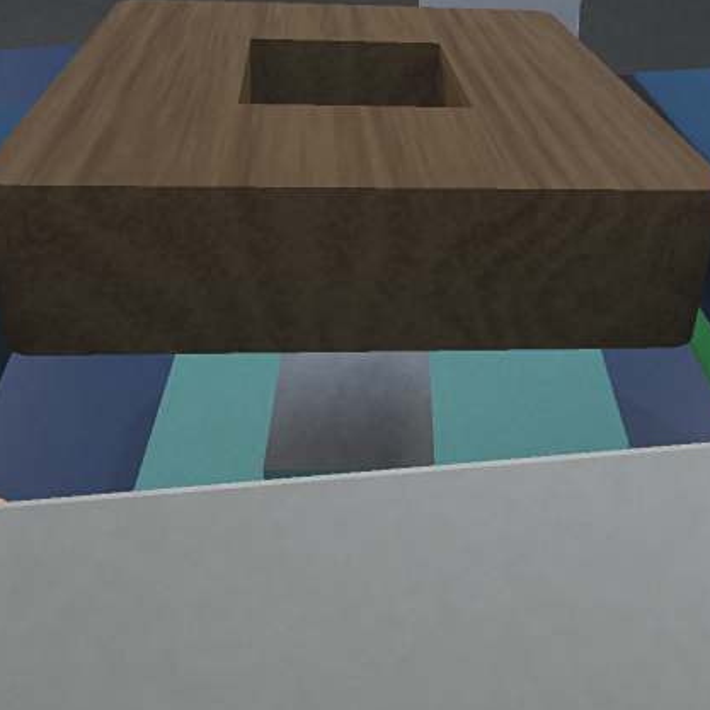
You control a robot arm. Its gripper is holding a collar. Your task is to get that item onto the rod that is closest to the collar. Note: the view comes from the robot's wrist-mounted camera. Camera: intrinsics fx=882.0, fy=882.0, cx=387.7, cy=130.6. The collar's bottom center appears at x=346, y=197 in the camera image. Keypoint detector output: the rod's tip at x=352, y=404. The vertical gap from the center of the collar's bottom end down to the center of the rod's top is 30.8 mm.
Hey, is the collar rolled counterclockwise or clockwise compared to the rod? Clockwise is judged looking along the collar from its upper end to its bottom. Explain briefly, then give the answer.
Across its bottom, its midline runs from x=79, y=196 to x=597, y=199
Matched to the rod, that would run from x=86, y=185 to x=603, y=210
So it's rolled about 5° counterclockwise
Answer: Counterclockwise
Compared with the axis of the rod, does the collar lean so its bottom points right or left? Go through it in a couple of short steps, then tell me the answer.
Bottom at x=346, y=197
10 mm back along its center line: x=349, y=110
If it were straight, that would be at x=342, y=115
The difference has a component of 7.7 px right
At about 9.73 px/mm, that's 7.7 / 9.73 = 0.8 mm
Its upper end leans asin(0.8 / 10) = 5° that way, so its bottom points left
Answer: Left
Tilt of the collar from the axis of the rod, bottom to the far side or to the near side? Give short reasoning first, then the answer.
Bottom at x=346, y=197
10 mm back along its center line: x=349, y=110
If it were straight, that would be at x=342, y=115
The difference has a component of 5.5 px to the far side
At about 4.5 px/mm, that's 5.5 / 4.5 = 1.2 mm
Its upper end leans asin(1.2 / 10) = 7° that way, so its bottom points to the near side
Answer: Near side
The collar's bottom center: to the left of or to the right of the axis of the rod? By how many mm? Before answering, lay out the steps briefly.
Bottom at x=346, y=197, rod at x=352, y=404
Gap along the axis ≈ 30.8 mm
Pushed straight on, it lands at x=356, y=405
Its miss has a component of 4.4 px right
Scale that way ≈ 8.04 px/mm
Offset = 4.4 / 8.04 = 0.5 mm
Answer: 0.5 mm right
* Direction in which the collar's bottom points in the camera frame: [-0.05, 0.93, 0.37]
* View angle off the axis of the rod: 44°
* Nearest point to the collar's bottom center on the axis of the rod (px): x=341, y=197
